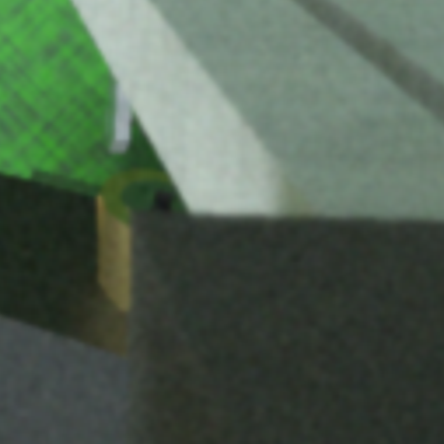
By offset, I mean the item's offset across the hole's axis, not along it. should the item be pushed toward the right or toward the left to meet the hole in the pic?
toward the right
